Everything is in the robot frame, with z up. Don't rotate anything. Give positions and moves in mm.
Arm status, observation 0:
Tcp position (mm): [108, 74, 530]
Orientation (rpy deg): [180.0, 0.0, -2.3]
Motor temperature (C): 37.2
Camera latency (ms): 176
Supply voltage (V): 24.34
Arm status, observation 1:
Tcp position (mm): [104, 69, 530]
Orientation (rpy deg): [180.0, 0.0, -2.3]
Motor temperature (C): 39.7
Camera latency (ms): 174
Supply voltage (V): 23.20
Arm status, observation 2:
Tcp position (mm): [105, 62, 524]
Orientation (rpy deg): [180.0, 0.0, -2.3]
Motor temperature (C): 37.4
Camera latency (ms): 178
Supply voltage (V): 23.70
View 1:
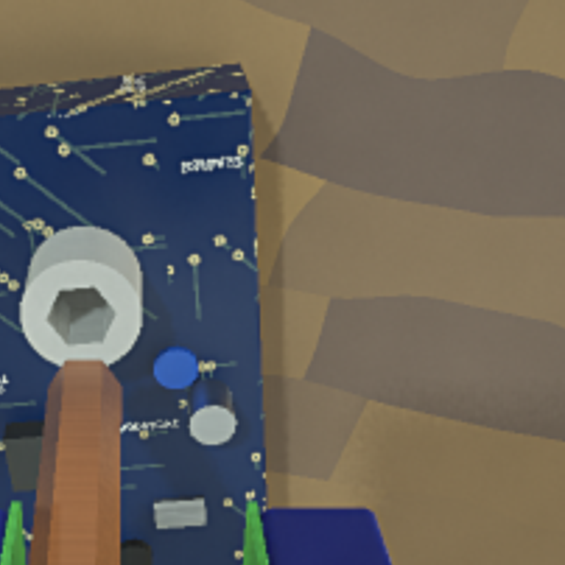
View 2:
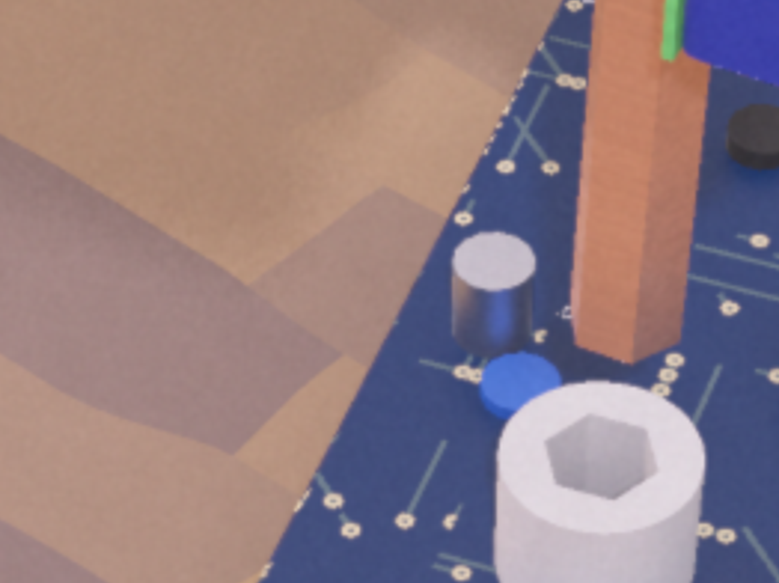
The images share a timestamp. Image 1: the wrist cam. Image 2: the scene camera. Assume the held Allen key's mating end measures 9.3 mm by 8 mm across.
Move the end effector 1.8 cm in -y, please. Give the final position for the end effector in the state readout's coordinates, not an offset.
[105, 44, 524]
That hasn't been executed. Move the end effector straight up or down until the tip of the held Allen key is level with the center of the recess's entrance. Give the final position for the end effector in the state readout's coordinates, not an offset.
[105, 62, 515]
